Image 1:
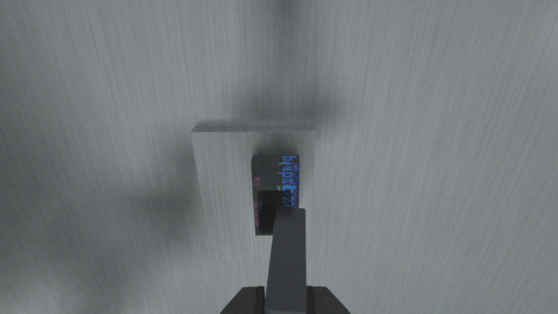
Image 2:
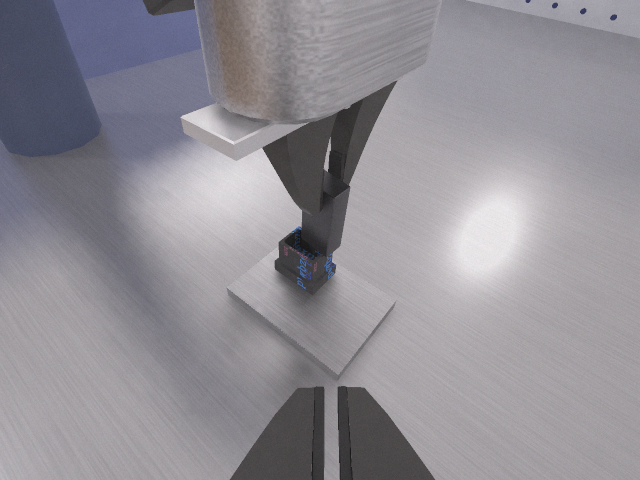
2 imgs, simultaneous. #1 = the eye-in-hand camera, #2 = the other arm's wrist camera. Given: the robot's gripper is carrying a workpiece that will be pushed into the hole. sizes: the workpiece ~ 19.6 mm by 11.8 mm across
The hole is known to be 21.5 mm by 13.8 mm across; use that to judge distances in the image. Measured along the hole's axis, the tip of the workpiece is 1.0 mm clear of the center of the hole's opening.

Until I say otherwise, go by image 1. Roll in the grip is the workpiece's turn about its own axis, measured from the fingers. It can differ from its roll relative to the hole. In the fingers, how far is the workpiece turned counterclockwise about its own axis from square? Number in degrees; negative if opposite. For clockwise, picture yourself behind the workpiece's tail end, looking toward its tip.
-4
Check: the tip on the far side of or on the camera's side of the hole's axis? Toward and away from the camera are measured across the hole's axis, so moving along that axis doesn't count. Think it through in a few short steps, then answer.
Image 1: tip at (289, 225), hole at (274, 212)
Image 2: tip at (320, 241), hole at (305, 243)
Let g be the gap along the axis, d the offset away from image 1's camera, and s the offset to the right in image 1
s ≈ 6.0 mm
In image 1 it looks 4.7 mm out along the axis: 0.61 g + 0.79 d - 0.03 s = 4.7
In image 2 it looks 1.5 mm out along the axis: 0.69 g - 0.47 d + 0.55 s = 1.5
Solving: g = 1.0 mm, d = 5.4 mm
Final answer: Far side
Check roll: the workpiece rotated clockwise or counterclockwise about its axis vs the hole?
Clockwise
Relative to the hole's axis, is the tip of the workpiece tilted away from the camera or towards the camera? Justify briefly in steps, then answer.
If it were straight, the workpiece would be seen about 40° from end-on
It's seen about 43° from end-on
Its tail end leans 43 - 40 = 3° away from the camera, so its tip points towards the camera
Final answer: Towards
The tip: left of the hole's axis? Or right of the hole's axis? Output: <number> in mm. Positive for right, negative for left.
6.0
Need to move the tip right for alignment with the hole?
No
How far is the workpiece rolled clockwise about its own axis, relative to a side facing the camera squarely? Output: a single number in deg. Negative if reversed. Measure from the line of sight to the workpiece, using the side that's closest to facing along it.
2
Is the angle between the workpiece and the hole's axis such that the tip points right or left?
Right
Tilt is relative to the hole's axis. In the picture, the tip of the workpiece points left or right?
right
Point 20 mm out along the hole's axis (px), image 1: (272, 248)
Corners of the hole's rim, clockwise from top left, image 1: (256, 190), (291, 190), (291, 233), (259, 233)
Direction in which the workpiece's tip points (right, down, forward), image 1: [0.07, -0.51, 0.86]
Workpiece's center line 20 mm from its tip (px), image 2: (323, 216)
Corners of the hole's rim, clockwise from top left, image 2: (282, 241), (299, 228), (329, 246), (313, 260)
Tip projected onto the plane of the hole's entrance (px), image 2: (320, 242)
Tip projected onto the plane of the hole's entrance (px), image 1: (289, 223)
